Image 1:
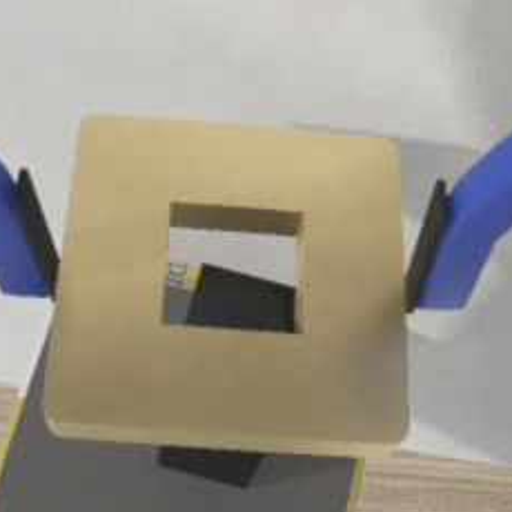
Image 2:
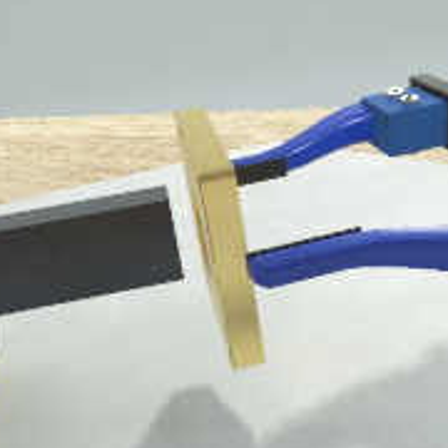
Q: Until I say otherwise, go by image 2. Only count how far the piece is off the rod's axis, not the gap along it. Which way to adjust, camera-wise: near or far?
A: Near.

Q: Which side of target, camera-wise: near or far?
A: Far.

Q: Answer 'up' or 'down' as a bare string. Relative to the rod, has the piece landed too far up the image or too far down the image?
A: down
